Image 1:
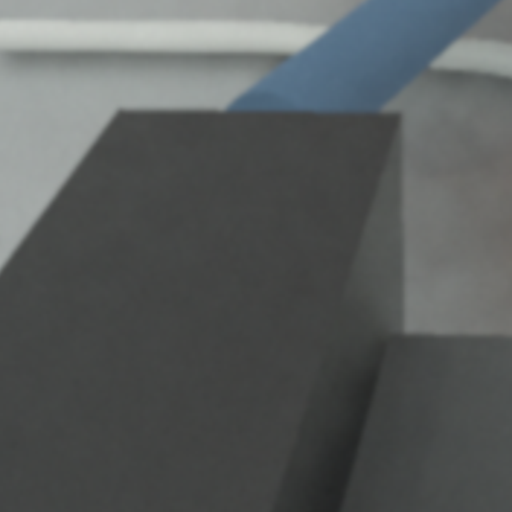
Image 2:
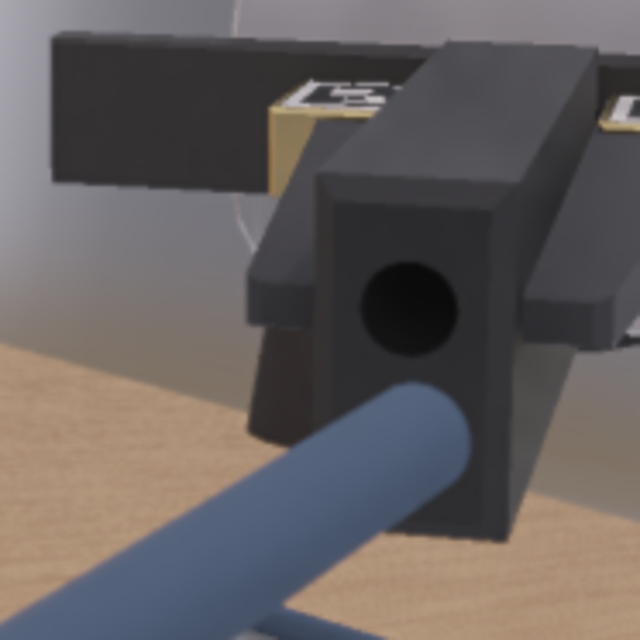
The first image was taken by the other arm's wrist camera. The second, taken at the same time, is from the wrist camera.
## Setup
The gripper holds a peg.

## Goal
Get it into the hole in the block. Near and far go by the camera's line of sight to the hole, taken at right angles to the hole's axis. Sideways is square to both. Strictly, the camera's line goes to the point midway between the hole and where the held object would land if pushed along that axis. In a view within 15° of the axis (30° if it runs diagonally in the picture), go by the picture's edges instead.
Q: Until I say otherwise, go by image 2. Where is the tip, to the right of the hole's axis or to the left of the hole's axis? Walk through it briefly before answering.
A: Tip at (417, 438), hole at (409, 309)
Gap along the axis ≈ 24.8 mm
Pushed straight in, it lands at (470, 337)
Its miss has a component of 67.0 px right
Scale that way ≈ 13.7 px/mm
Offset = 67.0 / 13.7 = 4.9 mm
So: right
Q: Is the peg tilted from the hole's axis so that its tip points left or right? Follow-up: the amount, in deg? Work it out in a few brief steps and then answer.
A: Tip at (417, 438)
30 mm back along its center line: (194, 584)
If it were straight, that would be at (327, 610)
The difference has a component of 128.5 px left
At about 19.17 px/mm, that's 128.5 / 19.17 = 6.7 mm
Its back end leans asin(6.7 / 30) = 13° that way, so its tip points right
So: right, 13°
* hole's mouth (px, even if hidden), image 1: (272, 264)
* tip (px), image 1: (266, 142)
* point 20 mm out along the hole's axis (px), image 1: (324, 141)
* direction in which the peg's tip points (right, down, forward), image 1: [-0.22, 0.25, -0.94]
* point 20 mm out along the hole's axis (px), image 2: (360, 385)
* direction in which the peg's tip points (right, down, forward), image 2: [0.43, -0.19, 0.88]
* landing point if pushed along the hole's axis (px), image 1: (190, 293)
